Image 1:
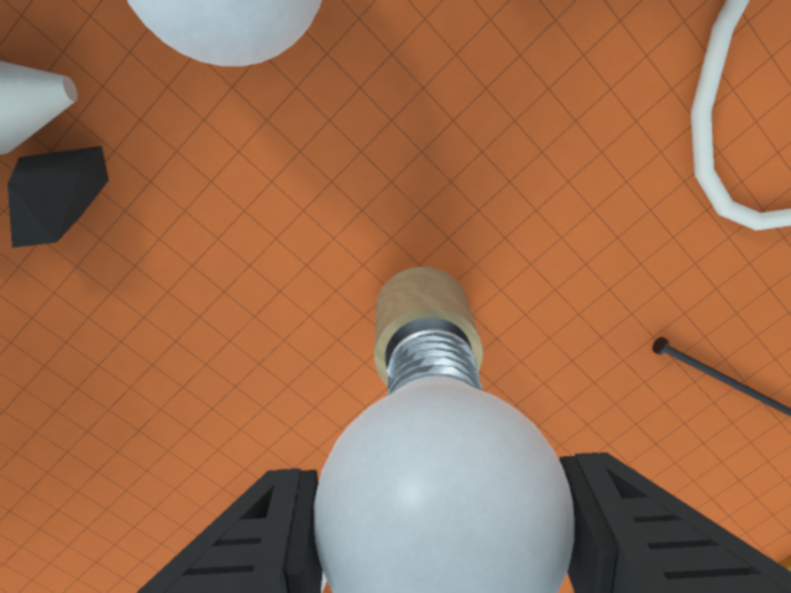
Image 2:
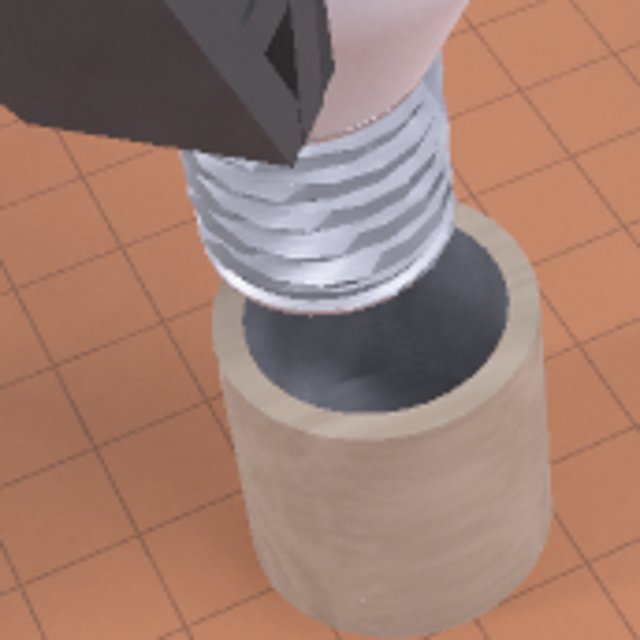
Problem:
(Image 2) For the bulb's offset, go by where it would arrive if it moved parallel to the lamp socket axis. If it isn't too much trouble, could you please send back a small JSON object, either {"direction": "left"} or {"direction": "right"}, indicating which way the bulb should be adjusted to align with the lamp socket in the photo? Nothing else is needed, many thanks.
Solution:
{"direction": "right"}

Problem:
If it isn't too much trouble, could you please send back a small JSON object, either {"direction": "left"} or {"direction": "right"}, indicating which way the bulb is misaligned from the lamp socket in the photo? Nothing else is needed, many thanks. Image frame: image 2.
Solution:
{"direction": "left"}

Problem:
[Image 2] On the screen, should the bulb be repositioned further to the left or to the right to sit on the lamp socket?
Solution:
It should be repositioned further to the right.

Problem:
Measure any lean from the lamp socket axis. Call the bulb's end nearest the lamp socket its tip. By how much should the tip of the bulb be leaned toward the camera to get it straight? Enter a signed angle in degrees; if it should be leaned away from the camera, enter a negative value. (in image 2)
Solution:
3°

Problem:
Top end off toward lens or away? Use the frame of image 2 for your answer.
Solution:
toward

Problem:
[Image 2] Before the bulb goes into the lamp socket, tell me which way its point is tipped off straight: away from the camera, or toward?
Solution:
Away

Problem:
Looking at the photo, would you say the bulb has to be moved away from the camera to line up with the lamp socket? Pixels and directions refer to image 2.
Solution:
No

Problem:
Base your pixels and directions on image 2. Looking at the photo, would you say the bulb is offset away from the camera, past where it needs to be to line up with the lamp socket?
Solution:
Yes

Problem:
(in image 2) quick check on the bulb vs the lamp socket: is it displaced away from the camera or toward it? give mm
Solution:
away from the camera, 1.1 mm
